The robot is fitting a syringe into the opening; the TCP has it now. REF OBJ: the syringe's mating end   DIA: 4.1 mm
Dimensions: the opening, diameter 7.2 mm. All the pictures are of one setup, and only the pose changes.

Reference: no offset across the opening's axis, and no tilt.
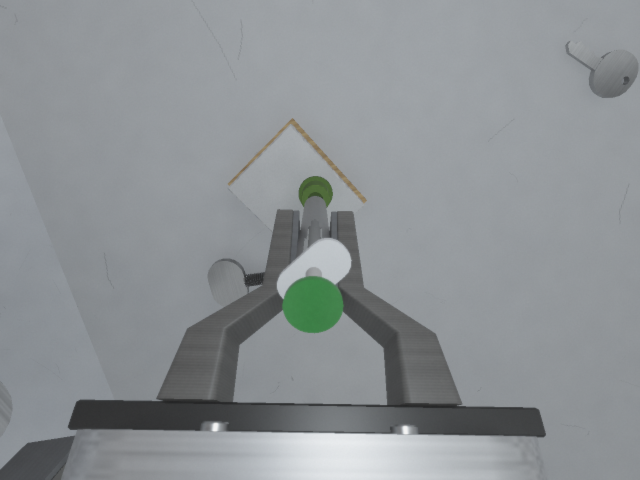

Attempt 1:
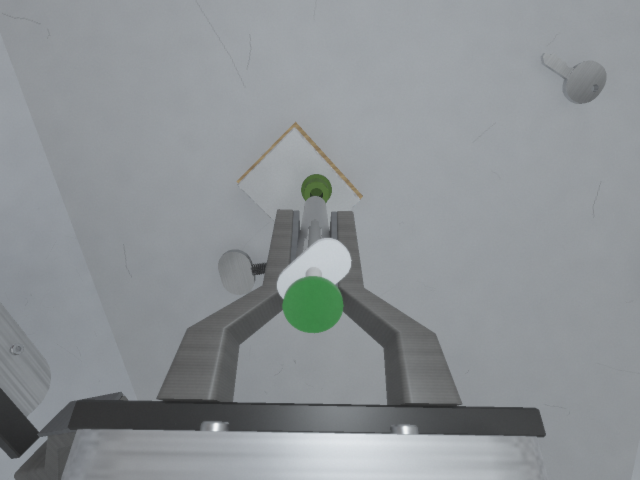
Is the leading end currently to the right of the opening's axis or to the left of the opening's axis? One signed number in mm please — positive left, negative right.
0

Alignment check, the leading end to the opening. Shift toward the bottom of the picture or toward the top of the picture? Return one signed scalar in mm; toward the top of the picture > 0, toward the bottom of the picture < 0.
-1

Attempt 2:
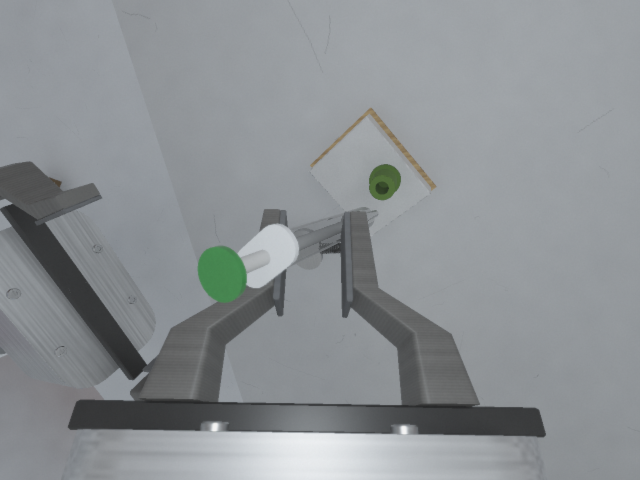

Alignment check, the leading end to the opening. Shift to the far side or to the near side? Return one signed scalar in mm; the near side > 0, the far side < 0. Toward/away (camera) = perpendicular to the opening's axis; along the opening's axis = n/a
3

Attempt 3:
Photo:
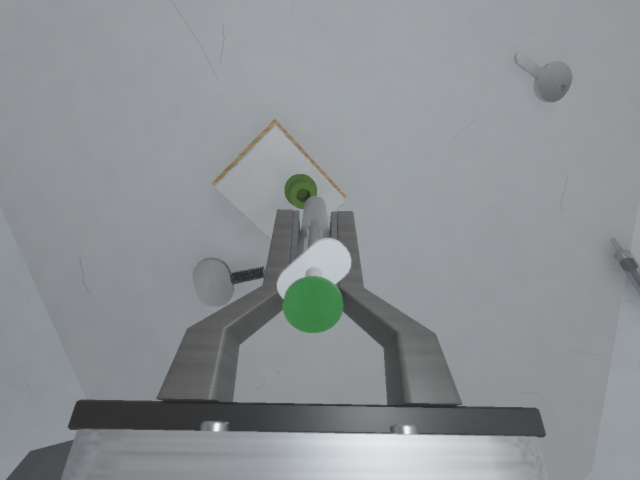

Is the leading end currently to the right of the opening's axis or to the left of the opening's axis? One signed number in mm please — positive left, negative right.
-5

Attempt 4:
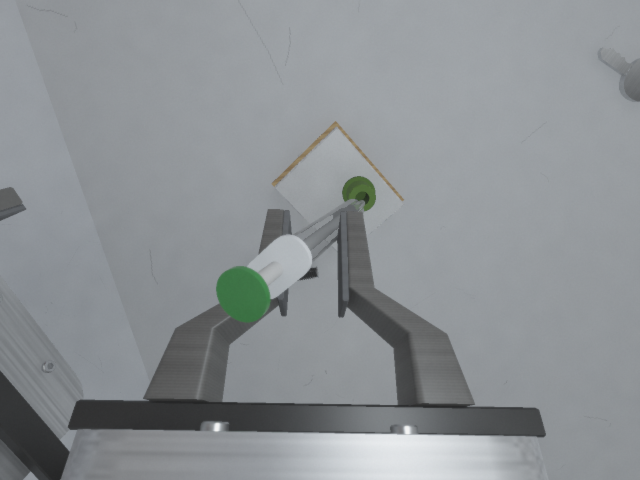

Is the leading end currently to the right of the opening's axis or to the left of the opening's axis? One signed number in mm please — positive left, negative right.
2

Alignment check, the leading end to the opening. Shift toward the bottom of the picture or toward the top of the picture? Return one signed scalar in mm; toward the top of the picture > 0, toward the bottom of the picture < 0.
0

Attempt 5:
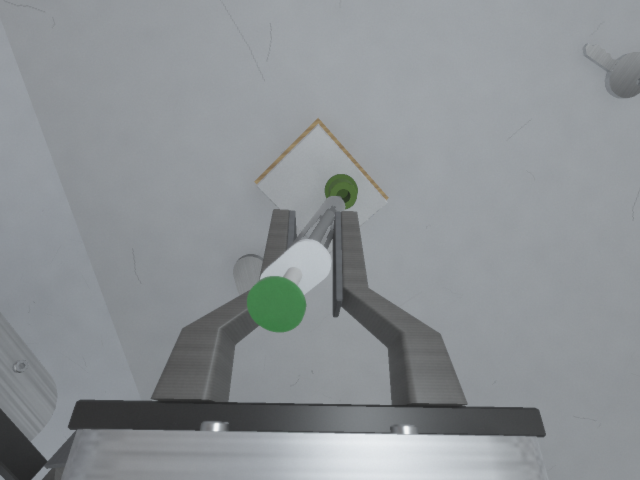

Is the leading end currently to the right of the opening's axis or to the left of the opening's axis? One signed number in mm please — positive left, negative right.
3
